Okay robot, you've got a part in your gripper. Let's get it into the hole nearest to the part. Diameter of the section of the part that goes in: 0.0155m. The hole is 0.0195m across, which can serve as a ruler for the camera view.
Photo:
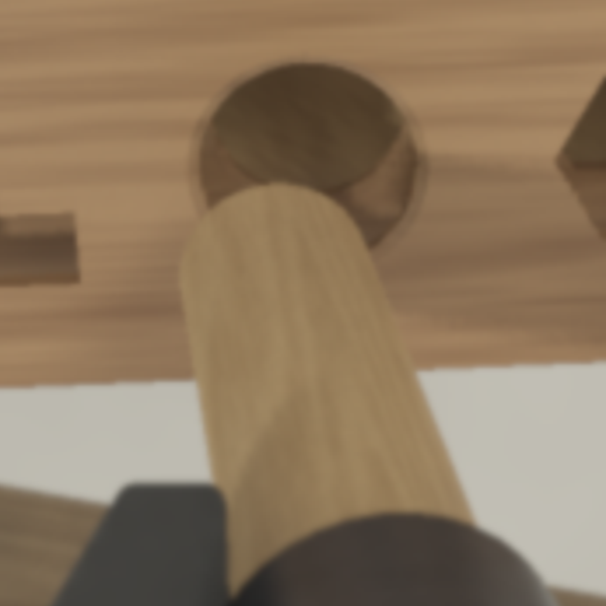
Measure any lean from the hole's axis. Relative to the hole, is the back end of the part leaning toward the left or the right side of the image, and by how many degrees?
Toward the right side, 7.0 degrees
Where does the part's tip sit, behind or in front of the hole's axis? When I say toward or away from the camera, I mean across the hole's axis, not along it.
behind
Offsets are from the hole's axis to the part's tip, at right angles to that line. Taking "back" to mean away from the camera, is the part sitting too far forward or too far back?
too far back
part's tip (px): (274, 272)
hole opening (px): (308, 170)
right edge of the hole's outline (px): (418, 172)
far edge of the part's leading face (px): (273, 358)
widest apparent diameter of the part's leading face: 188 px
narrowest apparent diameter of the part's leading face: 171 px
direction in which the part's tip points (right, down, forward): [-0.17, -0.31, 0.93]
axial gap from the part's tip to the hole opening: 13 mm
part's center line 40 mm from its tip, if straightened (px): (265, 524)
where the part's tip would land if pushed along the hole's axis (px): (276, 214)
